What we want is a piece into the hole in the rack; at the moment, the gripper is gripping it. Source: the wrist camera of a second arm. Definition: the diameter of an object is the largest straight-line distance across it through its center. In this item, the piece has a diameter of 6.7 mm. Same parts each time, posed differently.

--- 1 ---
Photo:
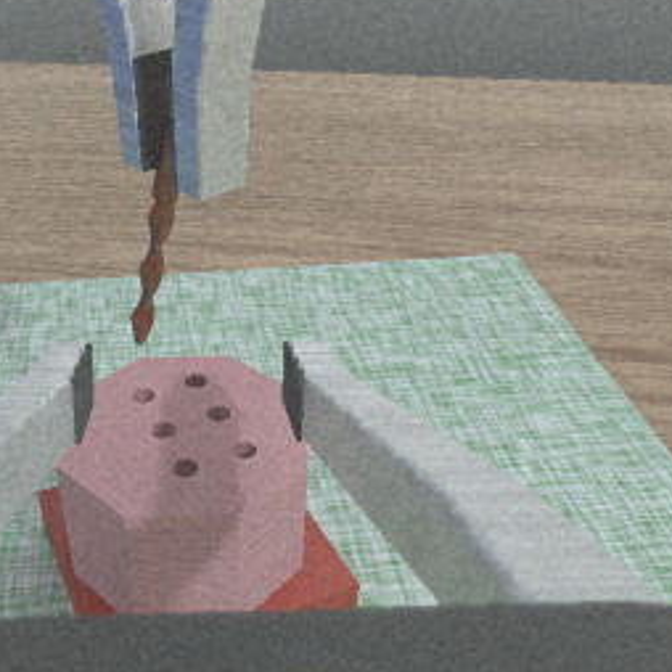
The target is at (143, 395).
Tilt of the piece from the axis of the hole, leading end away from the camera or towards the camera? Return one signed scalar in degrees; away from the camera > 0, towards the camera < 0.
8.3
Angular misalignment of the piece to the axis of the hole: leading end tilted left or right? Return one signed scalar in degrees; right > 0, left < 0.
-11.5
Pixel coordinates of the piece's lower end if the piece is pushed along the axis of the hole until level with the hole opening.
(143, 387)

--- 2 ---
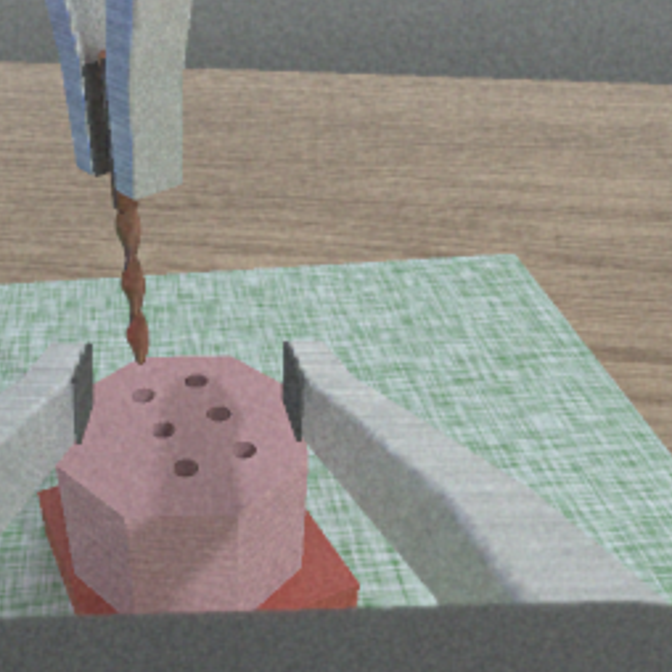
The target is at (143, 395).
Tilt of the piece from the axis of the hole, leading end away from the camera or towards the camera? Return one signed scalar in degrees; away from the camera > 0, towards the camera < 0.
0.0
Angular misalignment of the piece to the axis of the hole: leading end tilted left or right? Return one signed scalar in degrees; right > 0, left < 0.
0.0
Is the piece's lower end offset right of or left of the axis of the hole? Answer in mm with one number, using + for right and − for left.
0.0
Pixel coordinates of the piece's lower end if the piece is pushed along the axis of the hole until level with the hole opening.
(143, 395)

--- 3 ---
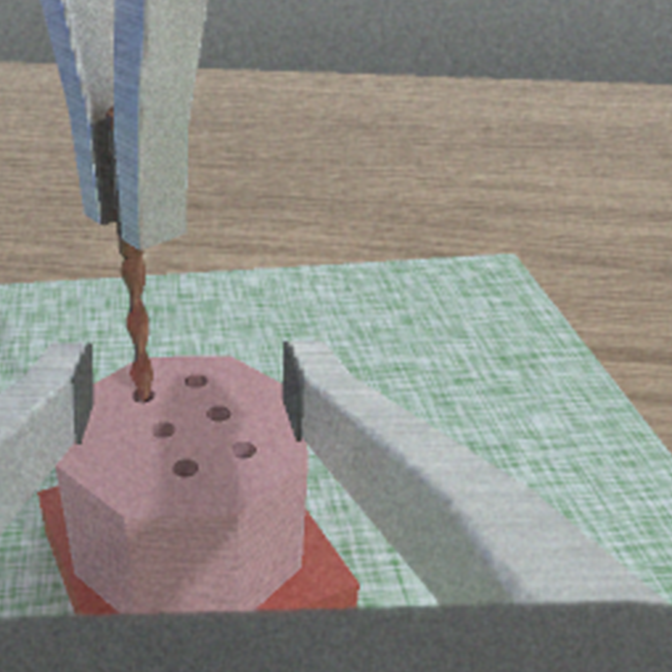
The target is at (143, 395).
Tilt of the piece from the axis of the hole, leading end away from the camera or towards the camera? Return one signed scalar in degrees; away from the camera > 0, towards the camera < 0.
0.1
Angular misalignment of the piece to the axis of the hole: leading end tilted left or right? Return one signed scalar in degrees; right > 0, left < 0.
-0.4
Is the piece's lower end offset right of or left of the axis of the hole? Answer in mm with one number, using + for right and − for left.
0.1
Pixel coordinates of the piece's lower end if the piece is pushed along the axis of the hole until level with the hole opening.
(143, 395)

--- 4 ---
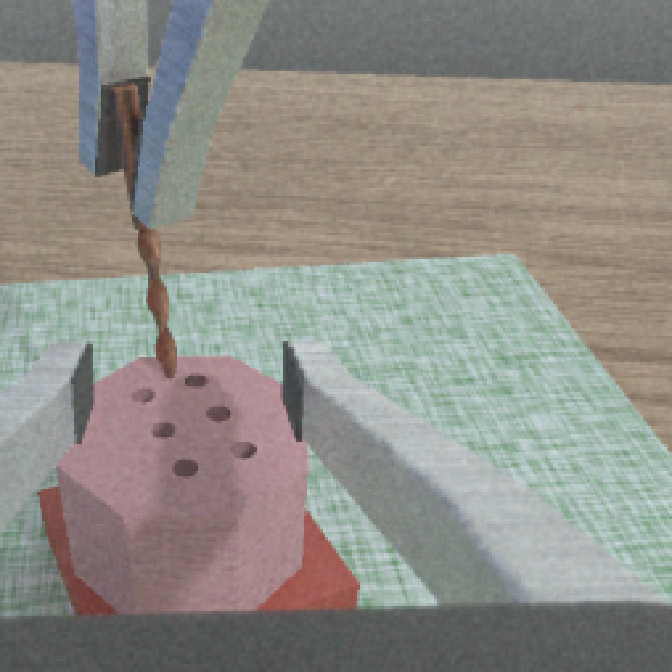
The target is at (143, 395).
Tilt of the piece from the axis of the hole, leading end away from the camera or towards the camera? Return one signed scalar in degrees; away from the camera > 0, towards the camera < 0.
-6.3
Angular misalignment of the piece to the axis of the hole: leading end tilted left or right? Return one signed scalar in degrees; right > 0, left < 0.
4.6
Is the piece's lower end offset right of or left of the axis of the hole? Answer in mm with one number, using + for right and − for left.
8.4
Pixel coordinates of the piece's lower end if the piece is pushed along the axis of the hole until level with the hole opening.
(169, 377)

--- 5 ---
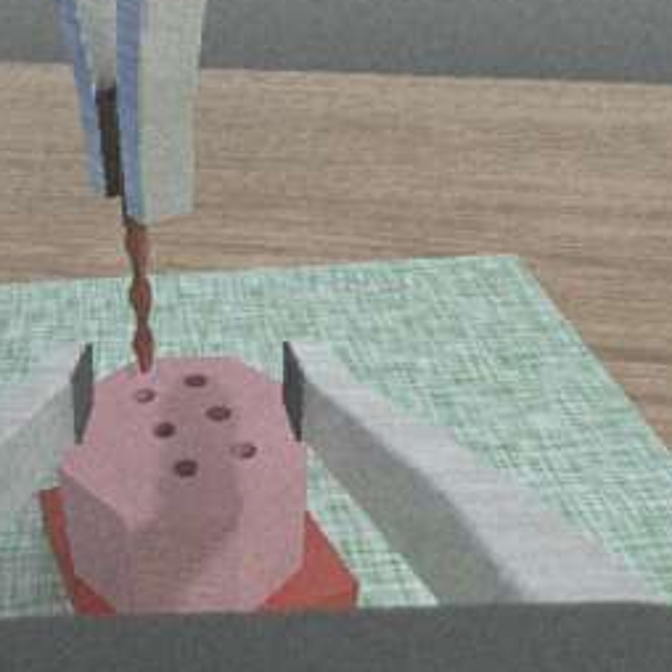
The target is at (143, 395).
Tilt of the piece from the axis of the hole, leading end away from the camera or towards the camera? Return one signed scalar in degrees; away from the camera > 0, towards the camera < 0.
3.1
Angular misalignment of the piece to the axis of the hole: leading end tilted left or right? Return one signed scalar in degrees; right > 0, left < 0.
-1.0
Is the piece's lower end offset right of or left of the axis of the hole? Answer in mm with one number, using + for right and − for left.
1.1
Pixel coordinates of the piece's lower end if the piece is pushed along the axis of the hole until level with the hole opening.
(145, 385)

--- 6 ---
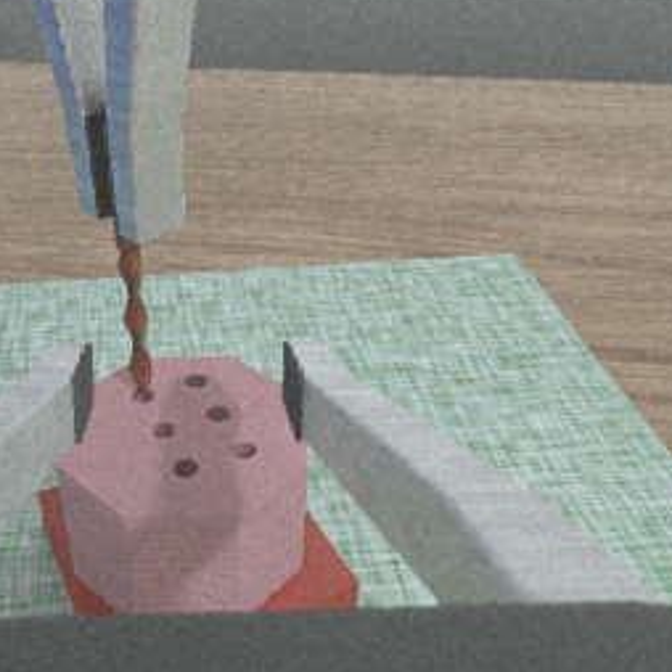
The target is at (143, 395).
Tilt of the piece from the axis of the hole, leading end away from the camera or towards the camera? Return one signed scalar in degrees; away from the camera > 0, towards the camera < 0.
0.1
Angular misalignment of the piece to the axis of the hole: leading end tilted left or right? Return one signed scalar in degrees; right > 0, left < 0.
0.1
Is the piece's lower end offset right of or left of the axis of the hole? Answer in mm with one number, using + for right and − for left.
-0.2
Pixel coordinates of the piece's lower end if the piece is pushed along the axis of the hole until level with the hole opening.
(142, 395)

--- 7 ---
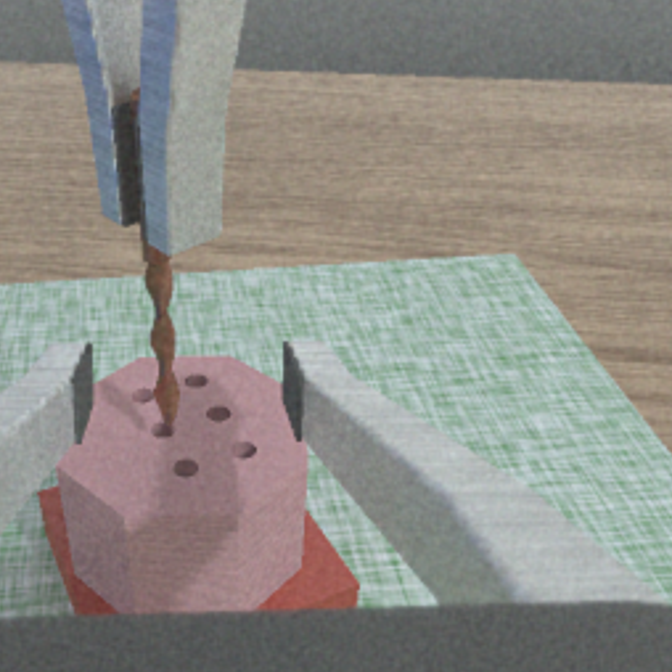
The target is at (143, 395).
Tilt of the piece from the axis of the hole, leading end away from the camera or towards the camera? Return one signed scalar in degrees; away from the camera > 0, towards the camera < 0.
0.0
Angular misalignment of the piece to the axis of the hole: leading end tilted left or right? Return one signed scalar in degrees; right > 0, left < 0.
0.0
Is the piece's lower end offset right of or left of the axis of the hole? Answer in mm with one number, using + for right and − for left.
6.4
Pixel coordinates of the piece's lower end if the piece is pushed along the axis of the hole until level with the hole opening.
(170, 454)

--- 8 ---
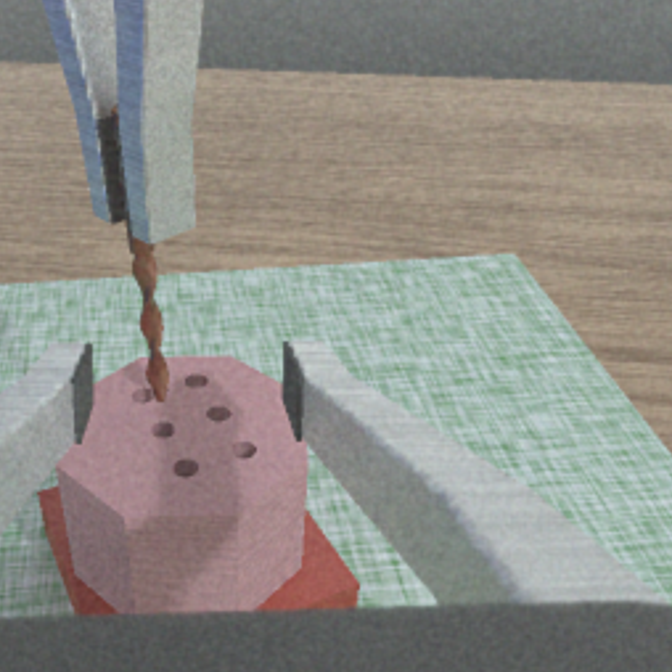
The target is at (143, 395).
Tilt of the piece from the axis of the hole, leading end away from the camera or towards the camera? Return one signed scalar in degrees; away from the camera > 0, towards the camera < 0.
-2.9
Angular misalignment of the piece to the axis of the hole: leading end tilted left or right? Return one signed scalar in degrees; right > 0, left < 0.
2.1
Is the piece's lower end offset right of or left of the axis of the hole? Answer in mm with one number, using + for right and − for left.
4.9
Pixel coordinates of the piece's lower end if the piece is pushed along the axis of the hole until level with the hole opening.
(159, 397)
